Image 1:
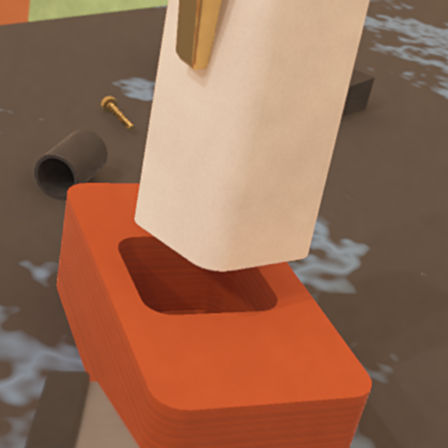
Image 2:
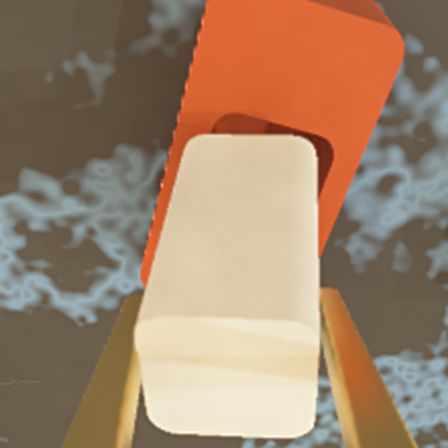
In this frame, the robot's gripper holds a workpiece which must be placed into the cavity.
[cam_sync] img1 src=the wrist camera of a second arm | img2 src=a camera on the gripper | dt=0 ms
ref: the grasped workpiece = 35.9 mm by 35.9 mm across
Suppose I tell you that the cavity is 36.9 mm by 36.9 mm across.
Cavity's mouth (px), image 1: [196, 272]
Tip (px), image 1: [220, 236]
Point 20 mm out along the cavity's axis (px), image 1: [209, 206]
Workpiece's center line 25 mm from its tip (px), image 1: [238, 144]
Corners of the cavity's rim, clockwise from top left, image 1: [112, 237], [235, 235], [286, 310], [148, 316]
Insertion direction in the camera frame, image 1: [-0.15, 0.84, 0.52]
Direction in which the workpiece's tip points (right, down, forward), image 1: [-0.15, 0.90, 0.40]
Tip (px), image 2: [250, 191]
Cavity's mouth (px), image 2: [261, 180]
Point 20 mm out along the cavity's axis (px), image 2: [263, 213]
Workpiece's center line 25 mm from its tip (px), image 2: [244, 246]
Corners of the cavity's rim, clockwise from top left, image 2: [218, 106], [341, 141], [300, 245], [187, 217]
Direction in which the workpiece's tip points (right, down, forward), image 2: [0.07, -0.64, 0.77]
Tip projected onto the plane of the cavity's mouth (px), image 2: [250, 173]
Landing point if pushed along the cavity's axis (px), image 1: [211, 274]

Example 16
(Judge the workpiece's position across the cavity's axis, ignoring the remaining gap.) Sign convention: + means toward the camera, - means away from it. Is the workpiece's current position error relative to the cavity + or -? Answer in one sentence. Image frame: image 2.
The error is +.

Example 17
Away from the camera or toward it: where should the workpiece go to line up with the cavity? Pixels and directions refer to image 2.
Away from it

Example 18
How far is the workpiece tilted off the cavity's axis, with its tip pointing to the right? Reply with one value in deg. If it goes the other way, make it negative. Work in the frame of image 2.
4

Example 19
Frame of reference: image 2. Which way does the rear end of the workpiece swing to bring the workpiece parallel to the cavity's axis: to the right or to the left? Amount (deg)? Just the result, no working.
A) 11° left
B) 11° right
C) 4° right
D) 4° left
C

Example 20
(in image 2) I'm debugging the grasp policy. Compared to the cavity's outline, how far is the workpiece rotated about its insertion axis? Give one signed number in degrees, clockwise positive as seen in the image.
-17°

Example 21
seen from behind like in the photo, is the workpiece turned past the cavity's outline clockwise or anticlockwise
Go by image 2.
anticlockwise

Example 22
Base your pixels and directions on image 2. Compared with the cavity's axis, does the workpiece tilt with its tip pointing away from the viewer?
No
